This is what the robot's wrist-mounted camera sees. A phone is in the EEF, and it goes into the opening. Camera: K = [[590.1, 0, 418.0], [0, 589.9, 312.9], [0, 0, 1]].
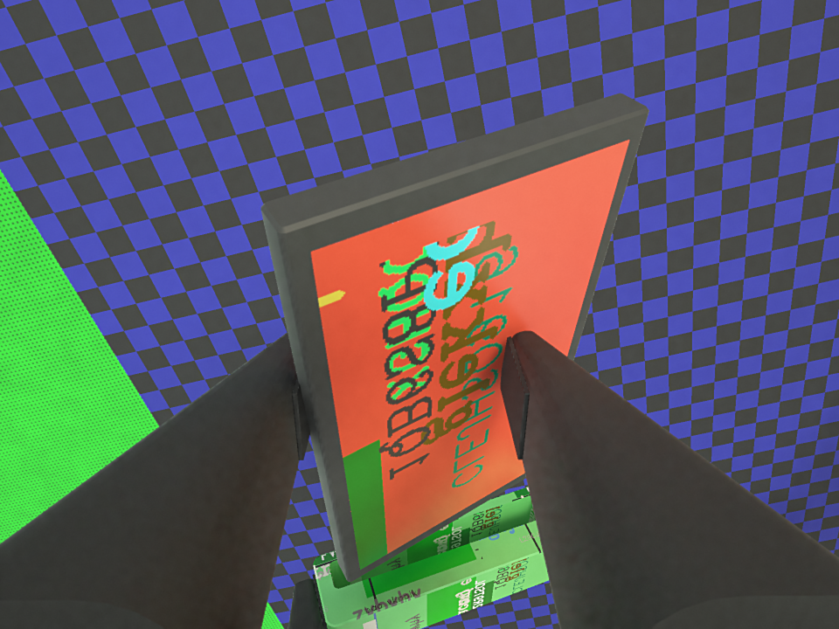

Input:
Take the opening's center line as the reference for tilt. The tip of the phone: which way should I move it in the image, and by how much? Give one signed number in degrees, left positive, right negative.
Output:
-2°
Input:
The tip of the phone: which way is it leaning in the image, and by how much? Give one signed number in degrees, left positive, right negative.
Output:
2°
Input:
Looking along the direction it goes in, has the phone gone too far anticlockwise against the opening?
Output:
Yes
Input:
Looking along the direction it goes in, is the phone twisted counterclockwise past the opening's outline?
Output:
Yes.
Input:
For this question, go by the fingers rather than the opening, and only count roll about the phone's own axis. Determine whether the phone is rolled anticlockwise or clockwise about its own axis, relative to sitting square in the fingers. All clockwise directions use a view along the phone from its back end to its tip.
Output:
Anticlockwise
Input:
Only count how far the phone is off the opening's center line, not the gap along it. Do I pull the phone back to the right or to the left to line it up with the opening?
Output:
left
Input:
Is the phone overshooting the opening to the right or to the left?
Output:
right
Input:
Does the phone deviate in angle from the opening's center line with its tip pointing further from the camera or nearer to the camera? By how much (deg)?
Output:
Further, 5 degrees
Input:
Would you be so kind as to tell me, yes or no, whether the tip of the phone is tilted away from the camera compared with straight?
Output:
Yes
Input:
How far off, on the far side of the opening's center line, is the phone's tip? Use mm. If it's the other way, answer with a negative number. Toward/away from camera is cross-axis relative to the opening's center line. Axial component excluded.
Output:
+2
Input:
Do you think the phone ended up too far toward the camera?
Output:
No
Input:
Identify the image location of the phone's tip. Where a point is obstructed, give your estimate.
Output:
(445, 512)
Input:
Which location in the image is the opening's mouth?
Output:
(440, 539)
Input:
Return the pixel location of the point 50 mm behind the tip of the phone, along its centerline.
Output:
(454, 416)
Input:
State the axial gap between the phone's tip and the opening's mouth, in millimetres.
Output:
13 mm
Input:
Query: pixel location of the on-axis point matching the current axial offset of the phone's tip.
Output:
(440, 517)
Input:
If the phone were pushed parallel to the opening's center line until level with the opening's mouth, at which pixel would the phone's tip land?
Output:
(444, 534)
